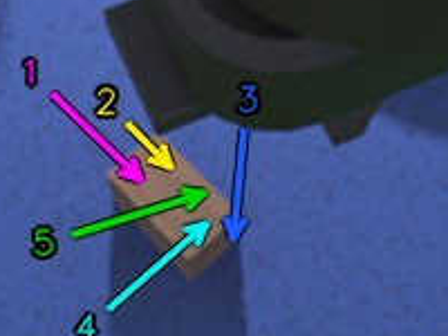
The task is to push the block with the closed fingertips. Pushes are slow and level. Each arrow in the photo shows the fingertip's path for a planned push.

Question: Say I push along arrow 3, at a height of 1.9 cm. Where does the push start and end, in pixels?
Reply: From (243, 130) to (233, 237)

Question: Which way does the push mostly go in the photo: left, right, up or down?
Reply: down

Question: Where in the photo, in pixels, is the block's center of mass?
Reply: (174, 206)

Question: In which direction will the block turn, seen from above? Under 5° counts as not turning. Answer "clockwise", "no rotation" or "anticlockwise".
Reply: clockwise
